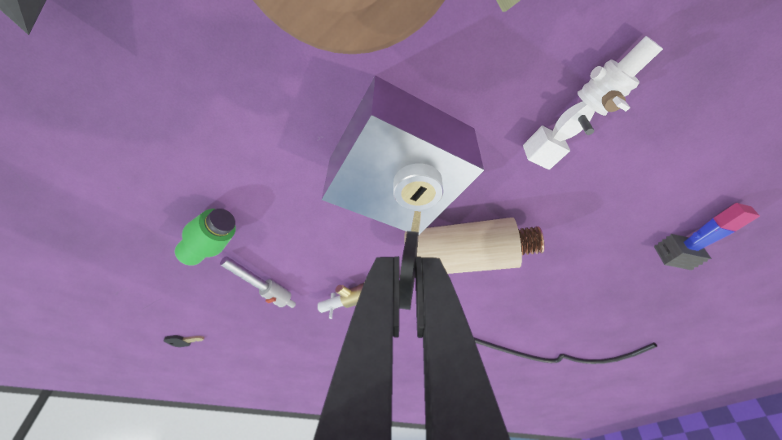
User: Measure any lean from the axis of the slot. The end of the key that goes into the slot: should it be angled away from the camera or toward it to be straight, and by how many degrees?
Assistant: Toward the camera, 16°
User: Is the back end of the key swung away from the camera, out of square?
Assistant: No
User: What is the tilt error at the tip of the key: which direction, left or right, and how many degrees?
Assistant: Right, 6°
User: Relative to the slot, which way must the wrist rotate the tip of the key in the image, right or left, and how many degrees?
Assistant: Left, 6 degrees
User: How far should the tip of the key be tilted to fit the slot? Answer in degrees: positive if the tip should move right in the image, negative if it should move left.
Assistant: -6°
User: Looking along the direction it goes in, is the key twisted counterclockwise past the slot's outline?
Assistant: Yes.
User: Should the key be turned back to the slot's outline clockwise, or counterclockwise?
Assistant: clockwise
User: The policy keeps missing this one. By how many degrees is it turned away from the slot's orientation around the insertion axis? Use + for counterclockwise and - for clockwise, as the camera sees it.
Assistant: 29°
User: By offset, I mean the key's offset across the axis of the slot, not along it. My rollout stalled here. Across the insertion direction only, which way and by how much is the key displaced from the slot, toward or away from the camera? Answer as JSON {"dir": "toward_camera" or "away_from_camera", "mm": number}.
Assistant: {"dir": "away_from_camera", "mm": 1.5}
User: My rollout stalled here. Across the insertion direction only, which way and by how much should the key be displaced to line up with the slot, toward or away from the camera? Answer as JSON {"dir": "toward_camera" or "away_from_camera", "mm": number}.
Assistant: {"dir": "toward_camera", "mm": 1.5}
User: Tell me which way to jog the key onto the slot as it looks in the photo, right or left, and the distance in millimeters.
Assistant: Right, 0.6 millimeters
